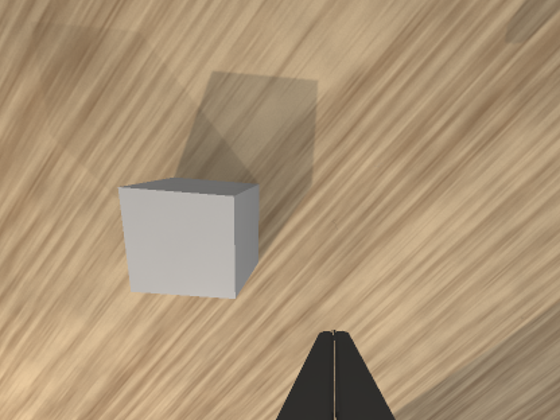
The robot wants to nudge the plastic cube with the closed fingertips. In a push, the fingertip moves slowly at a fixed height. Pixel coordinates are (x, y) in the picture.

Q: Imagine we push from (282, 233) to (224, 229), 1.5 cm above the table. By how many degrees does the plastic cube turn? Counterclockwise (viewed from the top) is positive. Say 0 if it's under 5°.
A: 0
